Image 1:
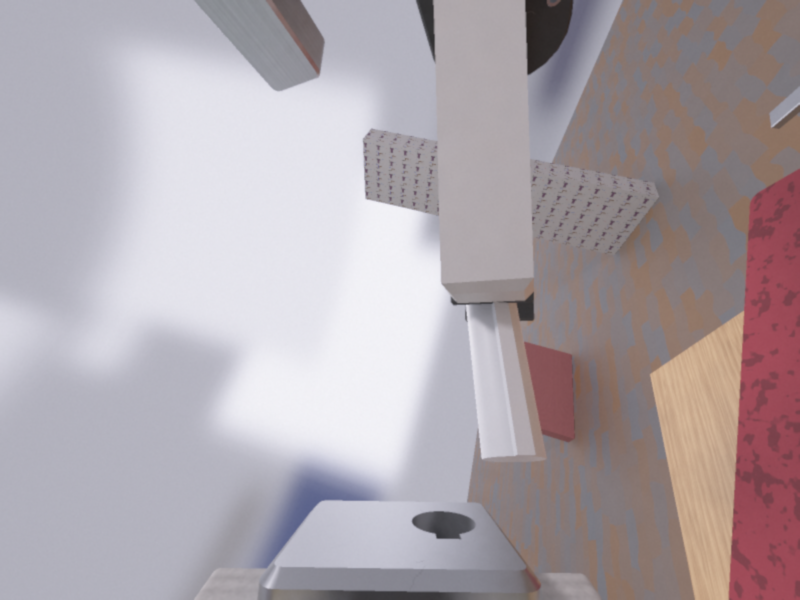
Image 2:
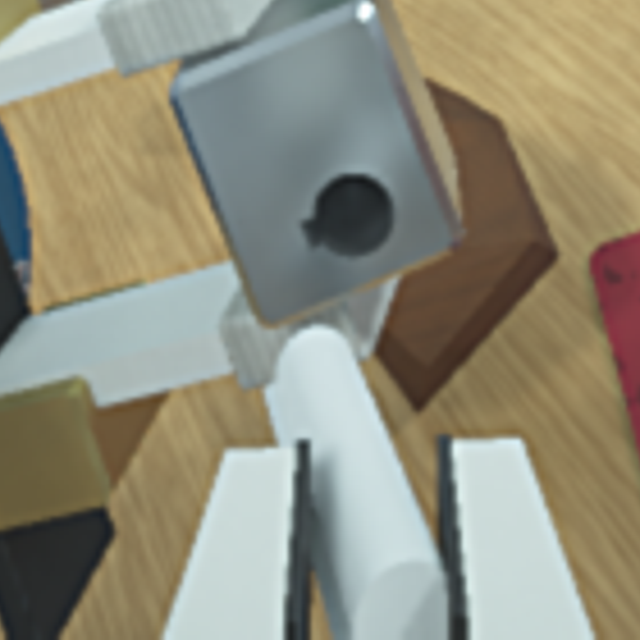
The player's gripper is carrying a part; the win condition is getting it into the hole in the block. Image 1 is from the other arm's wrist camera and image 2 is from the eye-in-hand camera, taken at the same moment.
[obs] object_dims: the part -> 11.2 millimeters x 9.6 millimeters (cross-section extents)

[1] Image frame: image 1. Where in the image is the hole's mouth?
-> (443, 521)

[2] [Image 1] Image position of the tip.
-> (513, 459)

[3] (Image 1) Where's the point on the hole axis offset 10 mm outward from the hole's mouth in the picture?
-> (441, 458)

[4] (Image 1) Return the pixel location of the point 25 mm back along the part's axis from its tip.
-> (492, 317)

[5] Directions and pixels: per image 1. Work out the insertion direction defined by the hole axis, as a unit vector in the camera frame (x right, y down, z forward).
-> [-0.01, 0.96, -0.28]

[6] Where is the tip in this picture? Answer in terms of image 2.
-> (314, 369)

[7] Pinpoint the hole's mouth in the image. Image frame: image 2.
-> (353, 215)

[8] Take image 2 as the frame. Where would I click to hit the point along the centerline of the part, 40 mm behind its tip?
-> (394, 589)

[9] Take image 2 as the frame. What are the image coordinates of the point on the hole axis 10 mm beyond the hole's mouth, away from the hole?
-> (351, 255)

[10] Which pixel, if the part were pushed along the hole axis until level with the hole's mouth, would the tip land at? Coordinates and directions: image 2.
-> (319, 315)

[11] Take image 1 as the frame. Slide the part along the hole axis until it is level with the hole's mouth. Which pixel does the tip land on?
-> (520, 545)

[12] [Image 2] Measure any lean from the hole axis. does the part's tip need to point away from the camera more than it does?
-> no

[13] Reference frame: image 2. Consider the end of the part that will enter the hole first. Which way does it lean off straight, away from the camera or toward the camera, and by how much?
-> Away from the camera, 6°

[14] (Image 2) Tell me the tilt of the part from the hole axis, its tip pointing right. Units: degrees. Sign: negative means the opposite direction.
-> -13

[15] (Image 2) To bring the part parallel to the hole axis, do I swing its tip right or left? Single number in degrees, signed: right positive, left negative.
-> 13

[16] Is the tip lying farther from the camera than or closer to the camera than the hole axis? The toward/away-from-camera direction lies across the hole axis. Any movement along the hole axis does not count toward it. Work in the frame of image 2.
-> Farther

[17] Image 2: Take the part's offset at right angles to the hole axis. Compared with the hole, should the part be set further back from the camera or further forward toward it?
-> Further forward
